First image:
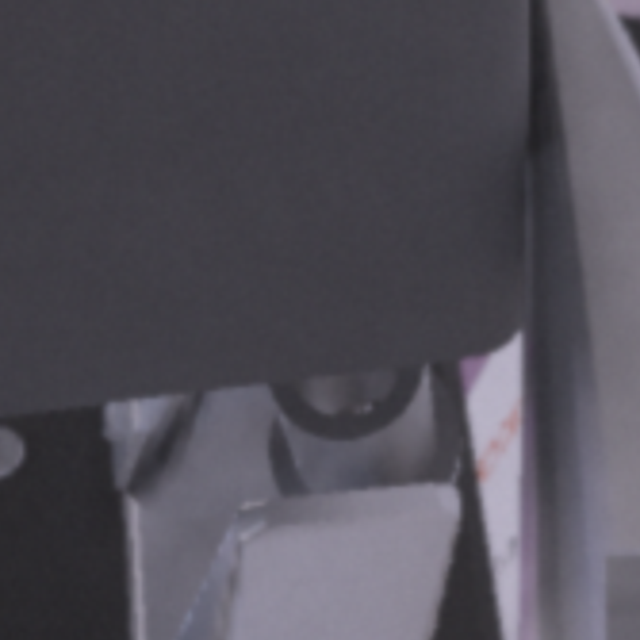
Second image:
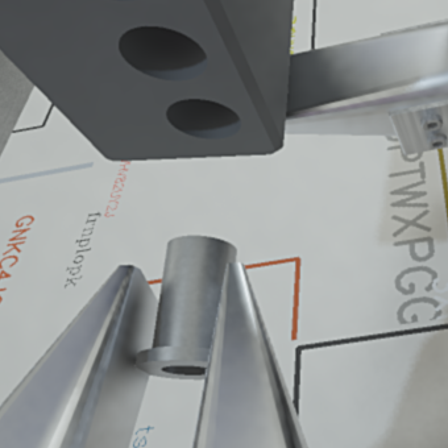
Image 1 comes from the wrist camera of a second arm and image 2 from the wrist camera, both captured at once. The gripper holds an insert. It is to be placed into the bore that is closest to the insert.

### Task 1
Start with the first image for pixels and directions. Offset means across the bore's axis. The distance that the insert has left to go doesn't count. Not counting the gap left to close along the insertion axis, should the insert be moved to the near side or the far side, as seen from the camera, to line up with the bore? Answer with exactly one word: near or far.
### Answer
far
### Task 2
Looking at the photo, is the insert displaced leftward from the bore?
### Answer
No
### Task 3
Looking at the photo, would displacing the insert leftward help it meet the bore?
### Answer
Yes
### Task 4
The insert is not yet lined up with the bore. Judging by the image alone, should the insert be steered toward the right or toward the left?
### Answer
Toward the left
